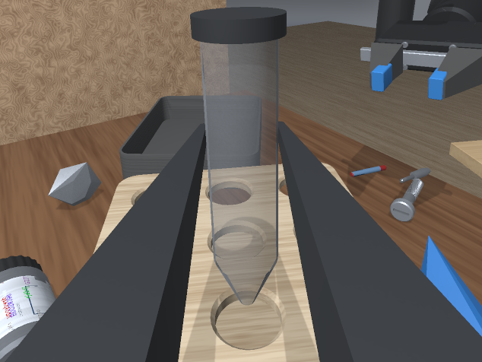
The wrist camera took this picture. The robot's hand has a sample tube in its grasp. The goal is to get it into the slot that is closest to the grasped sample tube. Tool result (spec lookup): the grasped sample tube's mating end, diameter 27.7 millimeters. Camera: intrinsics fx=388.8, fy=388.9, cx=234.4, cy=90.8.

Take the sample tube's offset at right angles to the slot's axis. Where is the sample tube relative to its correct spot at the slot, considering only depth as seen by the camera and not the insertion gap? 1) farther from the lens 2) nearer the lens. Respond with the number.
1
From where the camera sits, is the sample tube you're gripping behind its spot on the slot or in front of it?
Behind
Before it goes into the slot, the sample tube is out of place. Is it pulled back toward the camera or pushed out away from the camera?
Pushed out
